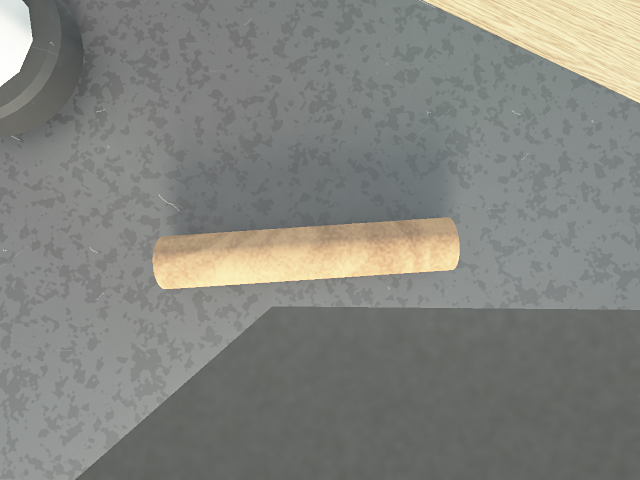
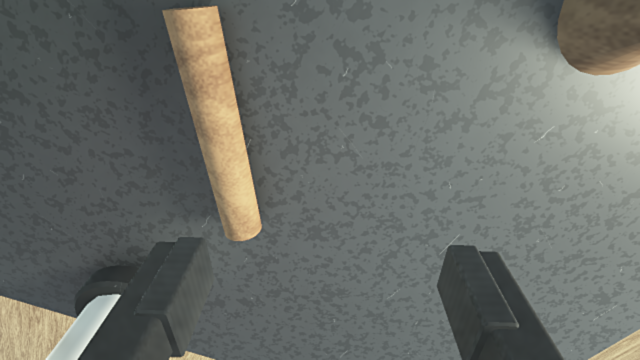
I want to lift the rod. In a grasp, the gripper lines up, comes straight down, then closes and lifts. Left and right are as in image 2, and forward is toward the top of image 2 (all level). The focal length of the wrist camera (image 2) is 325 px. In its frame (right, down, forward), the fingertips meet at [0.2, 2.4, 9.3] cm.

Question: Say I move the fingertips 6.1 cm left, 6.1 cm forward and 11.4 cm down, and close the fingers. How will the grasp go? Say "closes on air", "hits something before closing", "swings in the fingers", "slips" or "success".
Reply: success
